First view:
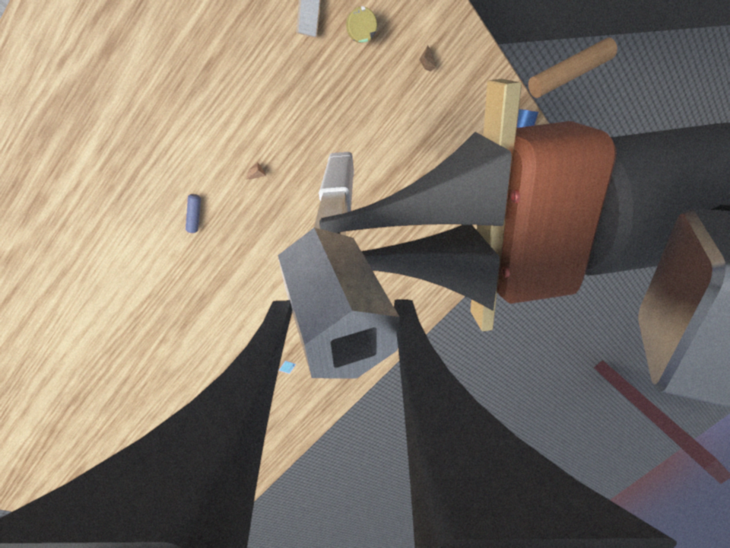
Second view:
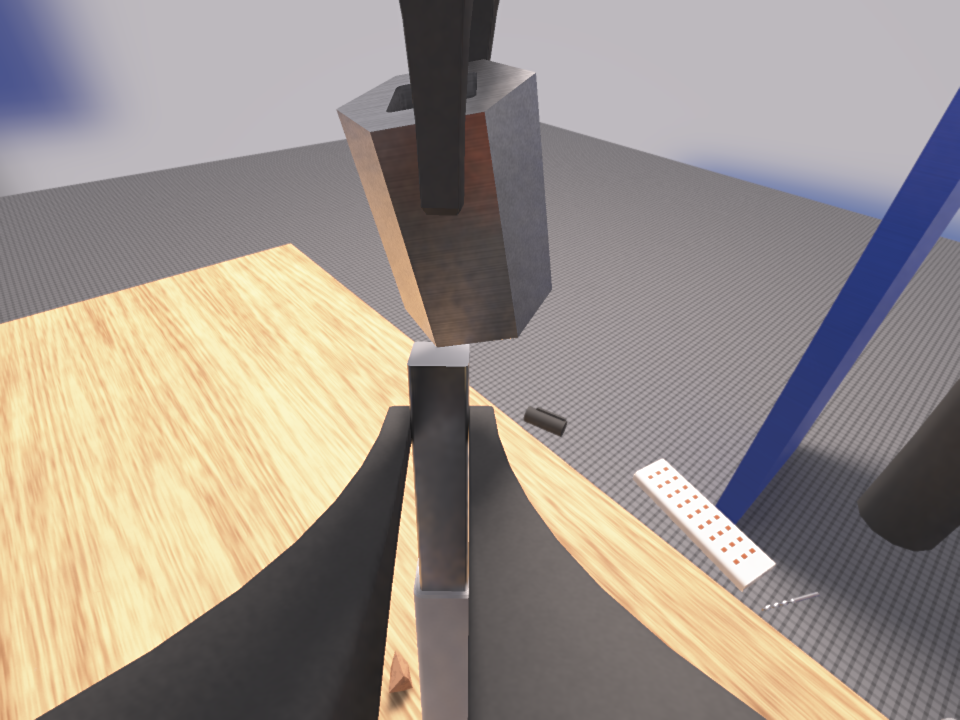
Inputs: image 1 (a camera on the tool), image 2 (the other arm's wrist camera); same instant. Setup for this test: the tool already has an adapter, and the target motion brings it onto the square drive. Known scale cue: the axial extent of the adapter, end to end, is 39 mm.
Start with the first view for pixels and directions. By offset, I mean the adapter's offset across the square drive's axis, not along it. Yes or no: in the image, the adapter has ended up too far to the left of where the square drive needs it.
Yes
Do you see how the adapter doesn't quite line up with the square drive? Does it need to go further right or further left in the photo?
It needs to go further right.
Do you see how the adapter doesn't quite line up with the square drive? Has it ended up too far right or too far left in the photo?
It's ended up too far left.
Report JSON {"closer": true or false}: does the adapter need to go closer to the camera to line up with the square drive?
{"closer": false}
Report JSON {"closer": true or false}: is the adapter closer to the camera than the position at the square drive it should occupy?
{"closer": true}
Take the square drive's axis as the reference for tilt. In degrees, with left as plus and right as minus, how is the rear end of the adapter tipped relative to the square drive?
-21°
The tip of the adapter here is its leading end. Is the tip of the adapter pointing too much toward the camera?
Yes
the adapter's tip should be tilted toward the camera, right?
no
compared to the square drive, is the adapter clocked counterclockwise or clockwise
clockwise
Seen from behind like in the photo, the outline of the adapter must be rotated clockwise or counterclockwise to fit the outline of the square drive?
counterclockwise
